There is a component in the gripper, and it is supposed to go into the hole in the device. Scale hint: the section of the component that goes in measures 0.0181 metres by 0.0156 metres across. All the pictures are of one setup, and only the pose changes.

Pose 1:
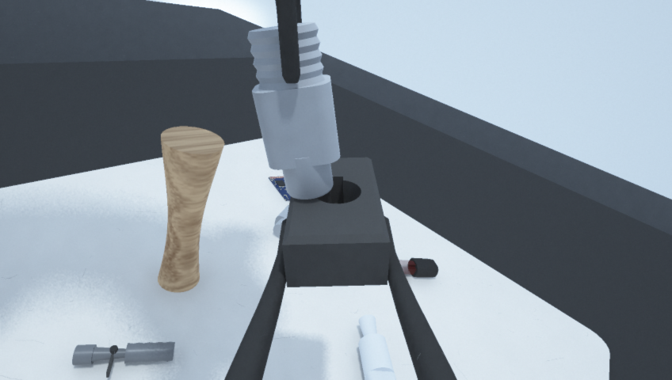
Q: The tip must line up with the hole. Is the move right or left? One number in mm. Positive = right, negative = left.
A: 9.0

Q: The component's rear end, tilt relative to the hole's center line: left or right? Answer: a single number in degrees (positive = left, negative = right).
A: 6

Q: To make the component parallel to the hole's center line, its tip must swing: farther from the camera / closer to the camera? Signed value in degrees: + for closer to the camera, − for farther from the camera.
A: -2
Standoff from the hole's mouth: 1.4 mm

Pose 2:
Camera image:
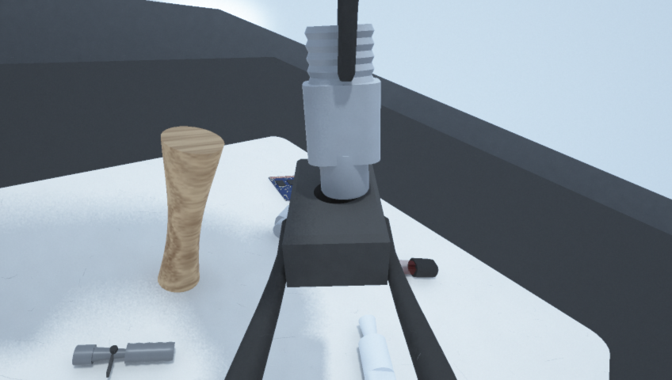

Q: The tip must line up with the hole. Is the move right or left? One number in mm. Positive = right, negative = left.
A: -2.5

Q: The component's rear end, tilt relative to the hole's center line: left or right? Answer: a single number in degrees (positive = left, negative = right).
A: 1

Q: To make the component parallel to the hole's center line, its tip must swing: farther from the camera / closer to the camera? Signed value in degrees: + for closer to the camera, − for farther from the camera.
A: -6
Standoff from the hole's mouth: 1.2 mm

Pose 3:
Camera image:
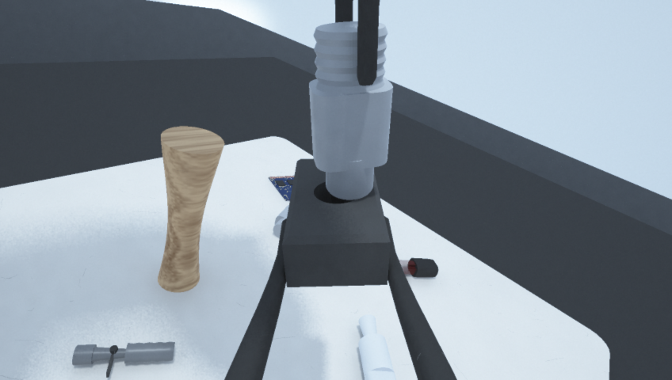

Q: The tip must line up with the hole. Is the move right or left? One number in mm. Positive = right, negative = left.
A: -4.0

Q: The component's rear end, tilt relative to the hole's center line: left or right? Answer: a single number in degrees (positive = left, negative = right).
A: 0

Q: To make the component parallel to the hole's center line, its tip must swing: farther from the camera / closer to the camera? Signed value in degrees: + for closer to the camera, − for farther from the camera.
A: 6
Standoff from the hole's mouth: 1.7 mm

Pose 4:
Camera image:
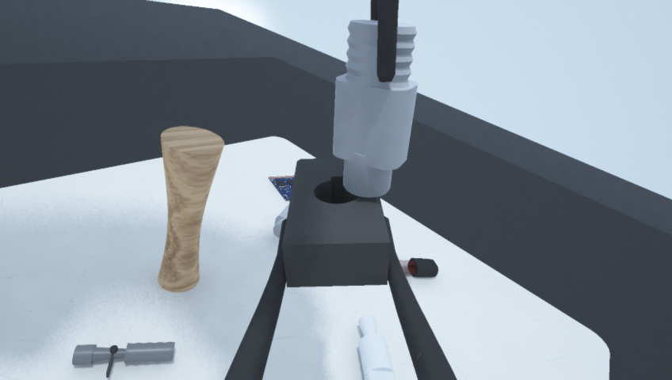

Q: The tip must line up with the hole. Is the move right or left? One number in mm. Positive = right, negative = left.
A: -9.6

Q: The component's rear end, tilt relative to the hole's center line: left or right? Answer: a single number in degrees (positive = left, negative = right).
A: -4

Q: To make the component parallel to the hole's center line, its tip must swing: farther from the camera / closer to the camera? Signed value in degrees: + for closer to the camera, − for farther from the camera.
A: 0
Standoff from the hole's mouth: 1.7 mm

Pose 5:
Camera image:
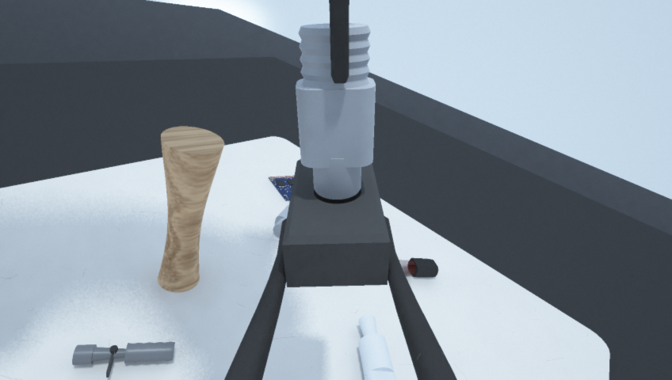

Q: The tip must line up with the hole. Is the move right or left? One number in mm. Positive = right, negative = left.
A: 0.0

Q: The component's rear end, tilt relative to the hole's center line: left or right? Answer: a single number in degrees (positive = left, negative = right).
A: 0

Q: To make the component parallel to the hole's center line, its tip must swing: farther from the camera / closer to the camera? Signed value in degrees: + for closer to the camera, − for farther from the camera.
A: 0
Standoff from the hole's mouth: 1.3 mm

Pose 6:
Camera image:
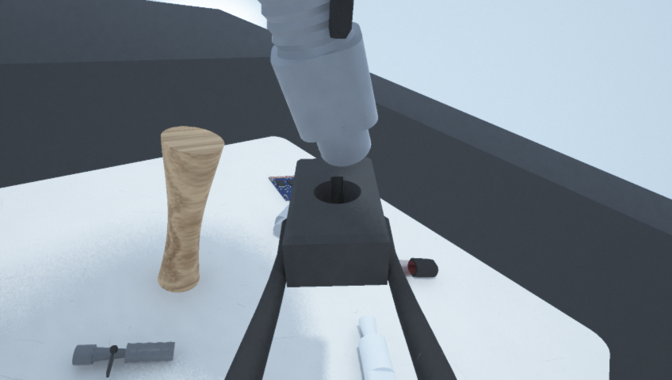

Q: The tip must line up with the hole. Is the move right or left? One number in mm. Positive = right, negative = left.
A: -2.9

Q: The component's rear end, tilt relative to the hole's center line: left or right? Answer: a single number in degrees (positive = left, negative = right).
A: 12

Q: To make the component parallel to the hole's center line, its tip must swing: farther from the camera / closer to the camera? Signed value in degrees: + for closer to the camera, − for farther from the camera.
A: 17
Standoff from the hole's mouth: 16.2 mm

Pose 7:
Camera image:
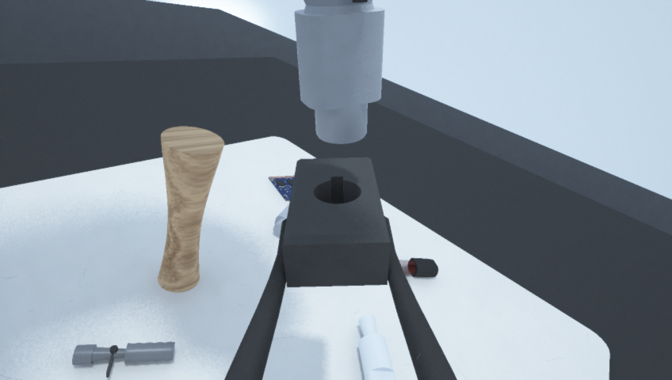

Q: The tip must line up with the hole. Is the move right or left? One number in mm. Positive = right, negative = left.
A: -1.5

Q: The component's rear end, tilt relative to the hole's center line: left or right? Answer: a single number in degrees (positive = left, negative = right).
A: 0

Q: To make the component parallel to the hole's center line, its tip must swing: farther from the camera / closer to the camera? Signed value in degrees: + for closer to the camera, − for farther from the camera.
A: 3
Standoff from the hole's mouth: 20.1 mm

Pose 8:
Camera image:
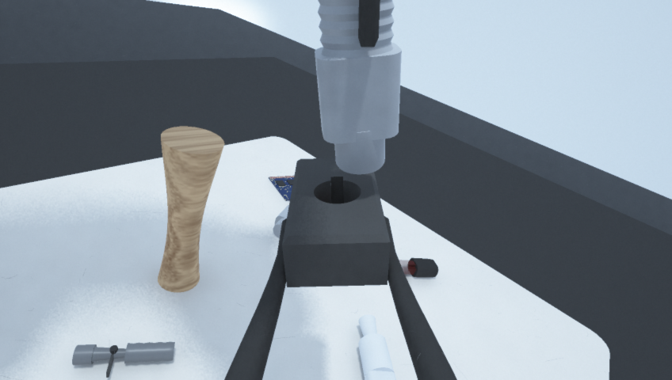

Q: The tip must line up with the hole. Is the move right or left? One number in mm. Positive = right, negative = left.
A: -7.4

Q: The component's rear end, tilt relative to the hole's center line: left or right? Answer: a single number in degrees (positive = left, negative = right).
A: 2

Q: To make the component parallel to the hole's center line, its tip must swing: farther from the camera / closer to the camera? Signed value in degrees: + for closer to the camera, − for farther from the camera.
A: 5
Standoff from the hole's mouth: 10.6 mm
